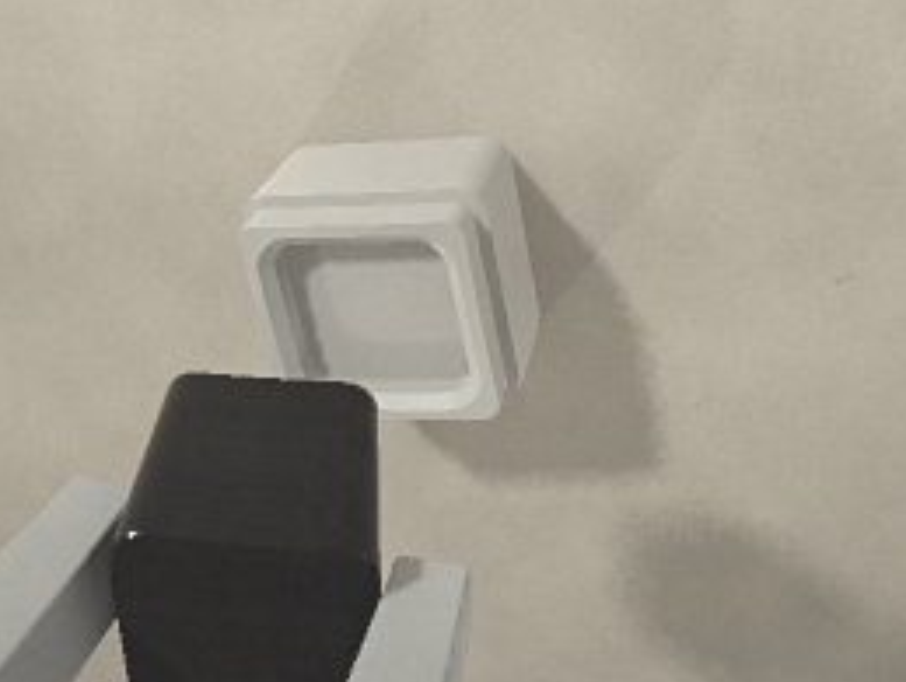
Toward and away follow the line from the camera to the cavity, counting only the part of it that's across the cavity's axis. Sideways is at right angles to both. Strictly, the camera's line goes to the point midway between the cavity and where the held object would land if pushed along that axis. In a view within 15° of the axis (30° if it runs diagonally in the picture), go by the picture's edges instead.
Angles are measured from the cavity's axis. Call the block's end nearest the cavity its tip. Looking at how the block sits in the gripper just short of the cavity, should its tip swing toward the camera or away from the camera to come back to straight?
Its tip should swing 13° toward the camera.
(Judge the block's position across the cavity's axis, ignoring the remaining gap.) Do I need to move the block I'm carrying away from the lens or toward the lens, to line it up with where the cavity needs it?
I need to move it toward the lens.
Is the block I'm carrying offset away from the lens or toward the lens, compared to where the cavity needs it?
It's offset away from the lens.
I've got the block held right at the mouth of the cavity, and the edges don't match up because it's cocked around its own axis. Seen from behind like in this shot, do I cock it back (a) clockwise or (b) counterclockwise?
b
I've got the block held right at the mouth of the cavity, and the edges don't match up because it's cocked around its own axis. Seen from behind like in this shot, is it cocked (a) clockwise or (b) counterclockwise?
a
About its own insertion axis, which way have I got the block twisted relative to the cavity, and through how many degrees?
Clockwise, through 12 degrees.
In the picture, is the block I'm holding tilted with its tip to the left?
Yes
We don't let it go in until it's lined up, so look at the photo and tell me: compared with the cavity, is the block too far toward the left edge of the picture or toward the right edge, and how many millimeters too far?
Toward the left edge, 2 mm
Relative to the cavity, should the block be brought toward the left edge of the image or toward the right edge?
It should be brought toward the right edge.
